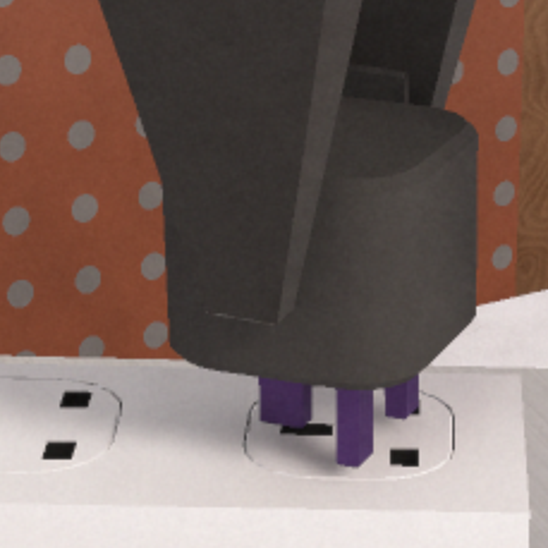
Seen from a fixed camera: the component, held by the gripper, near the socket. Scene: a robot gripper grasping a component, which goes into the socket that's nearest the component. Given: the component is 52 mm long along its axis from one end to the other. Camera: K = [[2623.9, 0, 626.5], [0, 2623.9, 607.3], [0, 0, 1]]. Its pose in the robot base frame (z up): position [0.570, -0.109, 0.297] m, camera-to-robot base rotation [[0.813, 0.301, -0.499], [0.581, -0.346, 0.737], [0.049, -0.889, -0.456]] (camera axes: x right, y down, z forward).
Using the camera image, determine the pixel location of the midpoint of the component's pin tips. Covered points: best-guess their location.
(327, 428)
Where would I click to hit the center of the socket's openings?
(350, 430)
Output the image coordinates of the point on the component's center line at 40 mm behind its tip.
(323, 203)
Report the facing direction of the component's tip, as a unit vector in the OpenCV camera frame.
[-0.04, 0.89, 0.45]
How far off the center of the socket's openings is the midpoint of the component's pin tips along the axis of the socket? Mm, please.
2.3 mm
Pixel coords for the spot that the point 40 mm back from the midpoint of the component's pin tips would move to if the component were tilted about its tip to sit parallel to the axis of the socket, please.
(326, 204)
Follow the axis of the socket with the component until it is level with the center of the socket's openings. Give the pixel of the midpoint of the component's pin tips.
(327, 441)
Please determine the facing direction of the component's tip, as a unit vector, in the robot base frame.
[0.01, 0.00, -1.00]
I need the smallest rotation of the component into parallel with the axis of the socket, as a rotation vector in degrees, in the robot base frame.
[0, 1, 0]
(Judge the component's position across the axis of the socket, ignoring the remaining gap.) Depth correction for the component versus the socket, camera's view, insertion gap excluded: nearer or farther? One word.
farther
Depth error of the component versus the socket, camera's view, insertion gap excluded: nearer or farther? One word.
nearer
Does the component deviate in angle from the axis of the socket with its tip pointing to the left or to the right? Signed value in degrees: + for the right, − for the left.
1
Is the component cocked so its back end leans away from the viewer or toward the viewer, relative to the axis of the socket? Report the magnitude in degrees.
0°
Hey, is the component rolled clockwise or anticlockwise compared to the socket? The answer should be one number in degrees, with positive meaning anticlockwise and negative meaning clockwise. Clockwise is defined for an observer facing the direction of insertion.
-20
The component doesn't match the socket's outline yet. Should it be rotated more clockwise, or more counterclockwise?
It should be rotated more counterclockwise.
